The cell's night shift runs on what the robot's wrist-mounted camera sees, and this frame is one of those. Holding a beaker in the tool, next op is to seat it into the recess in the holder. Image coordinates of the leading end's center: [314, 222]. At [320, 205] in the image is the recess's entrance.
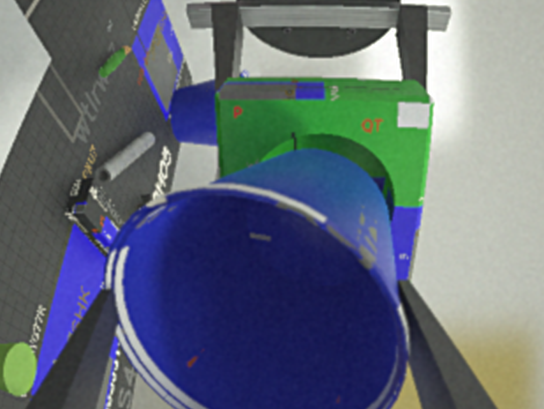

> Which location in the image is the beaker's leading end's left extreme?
[244, 215]
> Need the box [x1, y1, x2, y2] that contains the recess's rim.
[246, 133, 395, 268]
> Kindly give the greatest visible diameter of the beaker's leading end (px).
150 px
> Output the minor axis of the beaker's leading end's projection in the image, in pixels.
131 px
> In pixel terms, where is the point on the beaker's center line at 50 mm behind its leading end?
[267, 300]
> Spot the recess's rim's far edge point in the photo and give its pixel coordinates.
[321, 268]
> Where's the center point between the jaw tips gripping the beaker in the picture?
[255, 299]
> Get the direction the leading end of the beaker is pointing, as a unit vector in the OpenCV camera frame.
[0.40, -0.42, 0.81]
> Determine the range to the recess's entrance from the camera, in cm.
18.2 cm
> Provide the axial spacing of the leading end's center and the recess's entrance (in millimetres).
12 mm
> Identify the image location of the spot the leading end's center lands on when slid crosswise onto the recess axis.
[321, 221]
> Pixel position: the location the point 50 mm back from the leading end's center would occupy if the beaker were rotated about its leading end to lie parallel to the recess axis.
[313, 312]
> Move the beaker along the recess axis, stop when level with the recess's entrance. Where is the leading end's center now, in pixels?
[314, 206]
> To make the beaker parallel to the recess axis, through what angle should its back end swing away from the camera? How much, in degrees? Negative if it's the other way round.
3.1
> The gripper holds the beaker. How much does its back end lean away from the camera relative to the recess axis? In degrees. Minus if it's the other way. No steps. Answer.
-3.1
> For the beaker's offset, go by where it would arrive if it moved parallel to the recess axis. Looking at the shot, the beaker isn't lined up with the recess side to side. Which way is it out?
Left
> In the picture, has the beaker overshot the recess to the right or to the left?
It has overshot to the left.
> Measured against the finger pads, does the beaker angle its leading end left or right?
Right
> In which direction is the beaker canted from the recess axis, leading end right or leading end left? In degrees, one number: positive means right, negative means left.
14.3
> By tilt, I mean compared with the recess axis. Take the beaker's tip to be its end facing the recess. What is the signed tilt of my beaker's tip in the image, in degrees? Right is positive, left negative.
14.3°
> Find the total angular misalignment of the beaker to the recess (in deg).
14.6 deg
